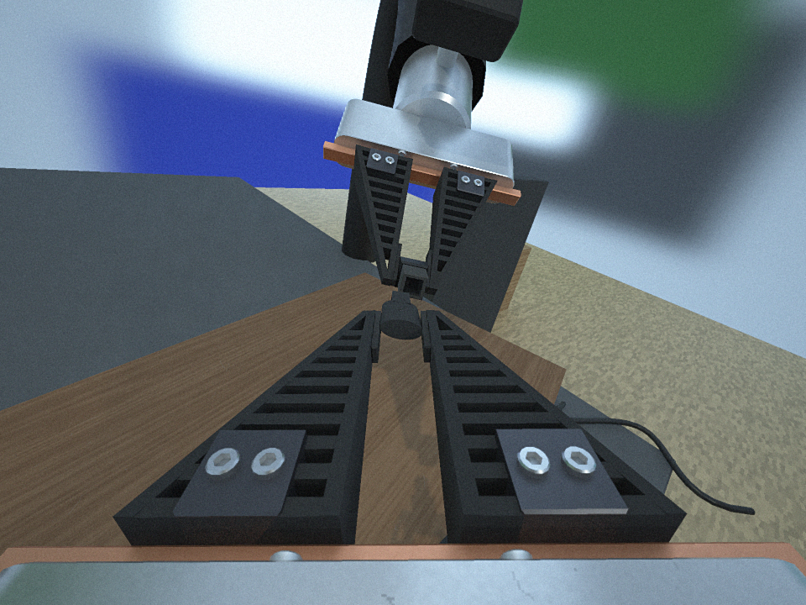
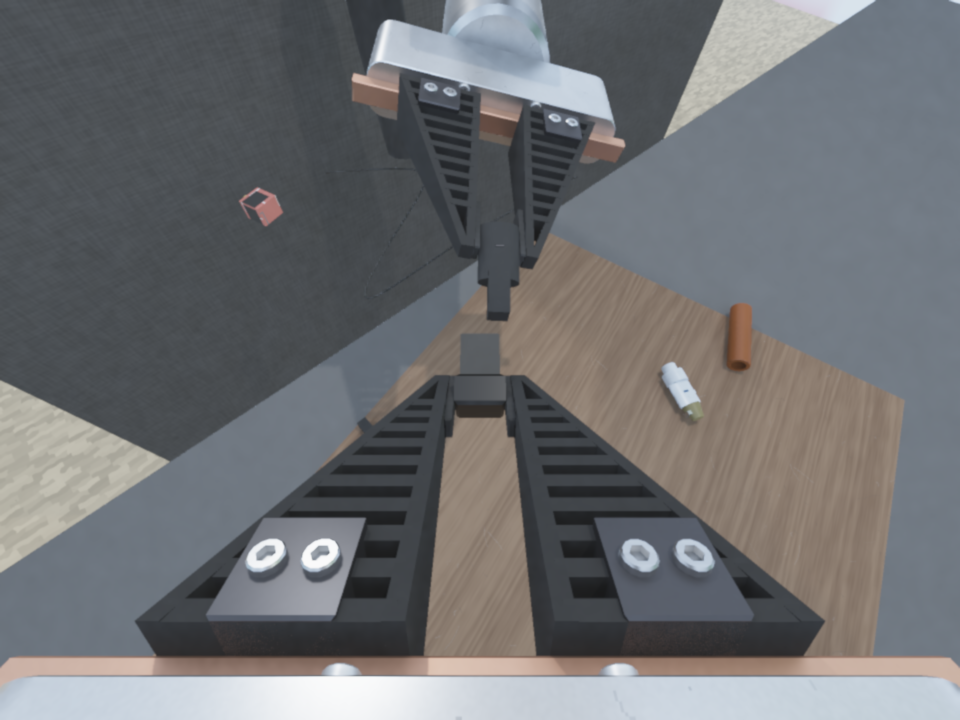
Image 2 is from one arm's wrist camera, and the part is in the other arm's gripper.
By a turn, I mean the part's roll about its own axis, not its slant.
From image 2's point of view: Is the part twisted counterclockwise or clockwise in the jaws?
Counterclockwise

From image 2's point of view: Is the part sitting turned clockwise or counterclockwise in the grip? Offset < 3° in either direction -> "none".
Counterclockwise

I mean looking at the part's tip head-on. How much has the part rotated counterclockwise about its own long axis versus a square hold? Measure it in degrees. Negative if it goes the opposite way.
10
